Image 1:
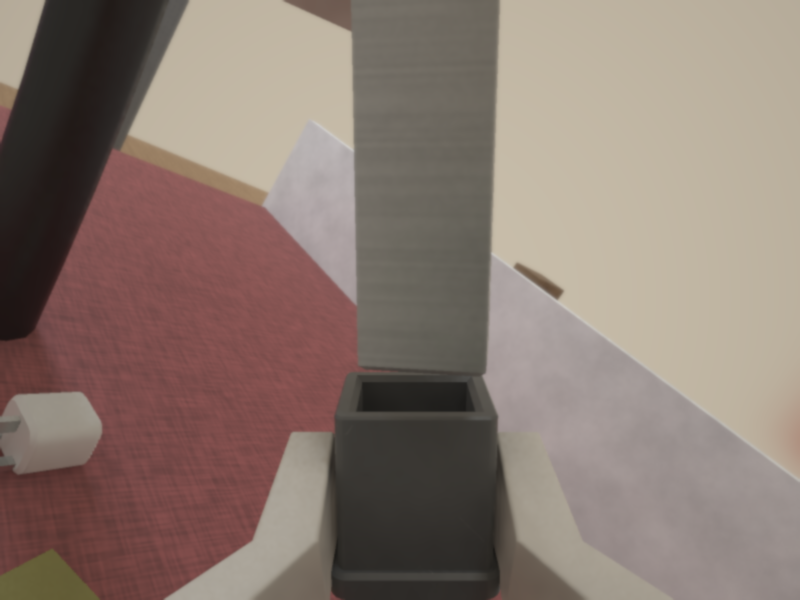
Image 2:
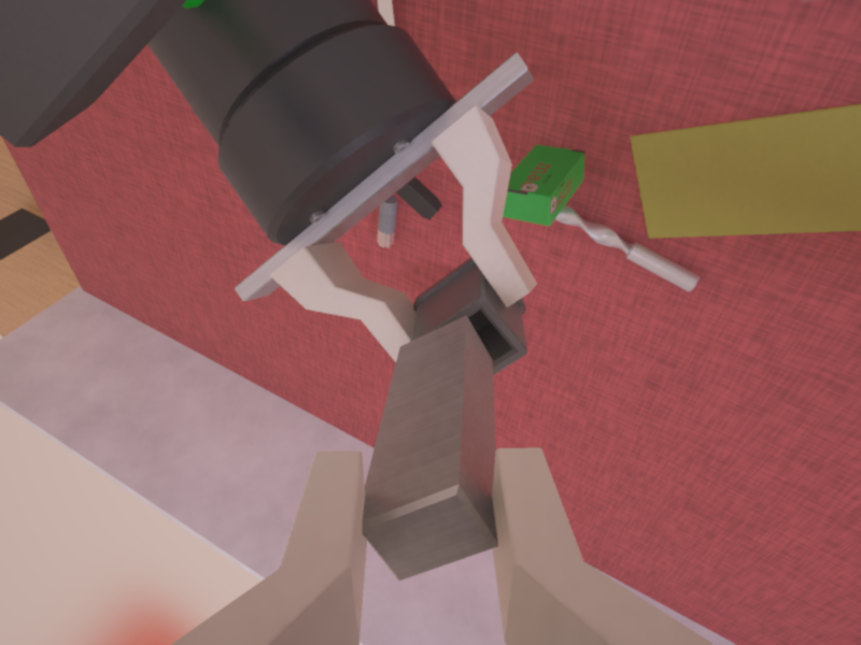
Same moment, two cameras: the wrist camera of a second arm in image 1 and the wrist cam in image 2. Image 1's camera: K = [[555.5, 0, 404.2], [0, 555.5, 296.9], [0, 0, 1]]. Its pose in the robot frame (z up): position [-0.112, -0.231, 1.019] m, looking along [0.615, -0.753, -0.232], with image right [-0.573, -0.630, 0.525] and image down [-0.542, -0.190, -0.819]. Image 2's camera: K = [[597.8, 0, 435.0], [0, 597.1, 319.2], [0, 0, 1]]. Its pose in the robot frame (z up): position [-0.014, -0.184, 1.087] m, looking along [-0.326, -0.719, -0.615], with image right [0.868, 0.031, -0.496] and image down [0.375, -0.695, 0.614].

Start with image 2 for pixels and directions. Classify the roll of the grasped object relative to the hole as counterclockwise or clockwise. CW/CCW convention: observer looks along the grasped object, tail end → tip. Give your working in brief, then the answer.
Across its tip, its midline runs from [417, 364] to [476, 338]
Matched to the hole, that would run from [420, 369] to [473, 333]
So it's rolled about 10° clockwise
=> clockwise
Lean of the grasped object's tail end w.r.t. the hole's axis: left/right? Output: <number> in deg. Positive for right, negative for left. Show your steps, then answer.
Tip at [446, 351]
50 mm back along its center line: [433, 472]
If it were straight, that would be at [433, 472]
The difference has a component of 0.0 px left
At about 5.04 px/mm, that's 0.0 / 5.04 = 0.0 mm
Its tail end leans asin(0.0 / 50) = 0° that way
=> 0
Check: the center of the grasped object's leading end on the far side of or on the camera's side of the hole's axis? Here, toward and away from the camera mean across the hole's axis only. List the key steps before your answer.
Image 2: tip at [446, 351], hole at [467, 350]
Image 1: tip at [427, 360], hole at [415, 391]
Let g be the gap along the axis, d the offset away from image 2's camera, and s the offset to the right in image 2
s ≈ -5.9 mm
In image 2 it looks 0.5 mm out along the axis: 0.48 g + 0.88 d + 0.03 s = 0.5
In image 1 it looks 5.4 mm out along the axis: 0.93 g + 0.29 d + 0.24 s = 5.4
Solving: g = 8.5 mm, d = -3.9 mm
=> camera's side
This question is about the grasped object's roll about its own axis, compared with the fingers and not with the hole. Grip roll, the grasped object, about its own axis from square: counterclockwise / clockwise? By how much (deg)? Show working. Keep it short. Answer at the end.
Across its tip, its midline runs from [417, 364] to [476, 338]
Square in the fingers, that would run from [412, 350] to [480, 352]
So it's rolled about 29° counterclockwise
=> counterclockwise, 29 degrees
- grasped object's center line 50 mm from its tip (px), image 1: [429, 46]
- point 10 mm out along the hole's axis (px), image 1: [415, 340]
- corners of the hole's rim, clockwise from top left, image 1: [362, 376], [466, 376], [476, 409], [355, 409]
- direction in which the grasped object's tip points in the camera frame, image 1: [0.00, 0.98, 0.21]
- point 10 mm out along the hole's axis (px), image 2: [466, 368]
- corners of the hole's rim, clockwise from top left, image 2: [422, 350], [480, 311], [513, 350], [455, 387]
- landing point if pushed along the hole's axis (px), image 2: [447, 337]
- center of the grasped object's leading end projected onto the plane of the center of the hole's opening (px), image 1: [426, 406]
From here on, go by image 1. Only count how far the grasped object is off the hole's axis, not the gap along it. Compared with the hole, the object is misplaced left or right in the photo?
Right
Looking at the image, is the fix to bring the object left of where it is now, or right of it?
The fix is to bring it left.
